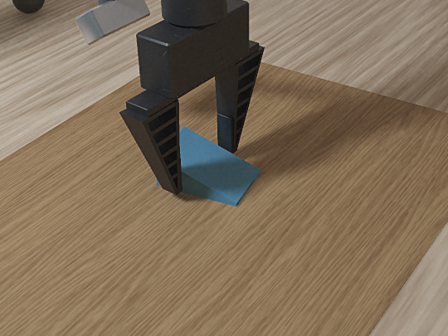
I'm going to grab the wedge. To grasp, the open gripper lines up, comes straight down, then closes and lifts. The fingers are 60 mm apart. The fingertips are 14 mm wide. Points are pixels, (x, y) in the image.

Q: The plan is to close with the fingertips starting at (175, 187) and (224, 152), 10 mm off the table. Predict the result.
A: It's held firmly, and lifts cleanly.
